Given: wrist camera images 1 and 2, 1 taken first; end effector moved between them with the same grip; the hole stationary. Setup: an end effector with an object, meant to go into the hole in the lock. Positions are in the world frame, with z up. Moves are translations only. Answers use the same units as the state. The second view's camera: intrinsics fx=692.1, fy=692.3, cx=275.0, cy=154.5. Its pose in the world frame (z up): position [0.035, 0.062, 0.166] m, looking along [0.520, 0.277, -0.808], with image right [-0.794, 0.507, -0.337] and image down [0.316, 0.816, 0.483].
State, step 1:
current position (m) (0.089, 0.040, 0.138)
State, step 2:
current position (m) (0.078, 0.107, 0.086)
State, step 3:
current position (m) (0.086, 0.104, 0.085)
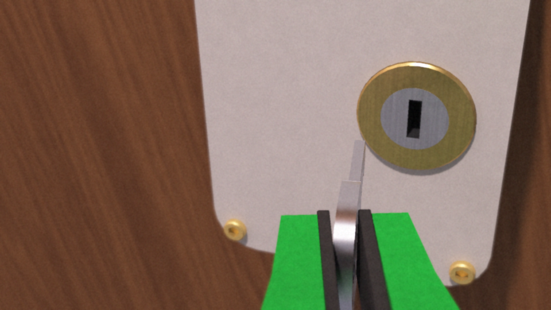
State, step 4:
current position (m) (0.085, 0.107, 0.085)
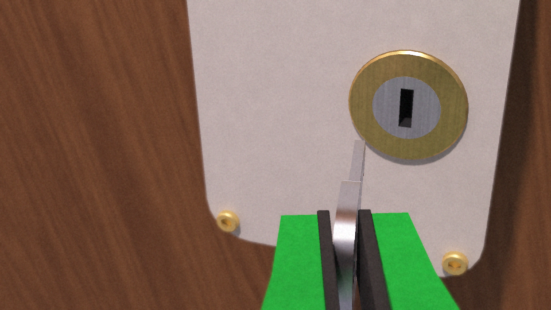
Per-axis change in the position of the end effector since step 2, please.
(0.007, 0.000, -0.001)
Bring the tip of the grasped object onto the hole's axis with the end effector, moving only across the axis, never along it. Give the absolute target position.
(0.078, 0.107, 0.085)
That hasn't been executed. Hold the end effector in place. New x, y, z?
(0.085, 0.107, 0.085)
